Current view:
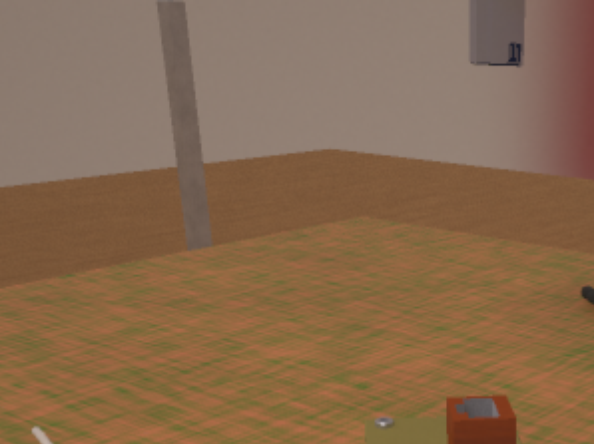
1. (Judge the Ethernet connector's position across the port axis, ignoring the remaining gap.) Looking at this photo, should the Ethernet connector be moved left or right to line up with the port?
It should be moved left.
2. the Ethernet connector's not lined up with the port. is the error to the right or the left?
to the right
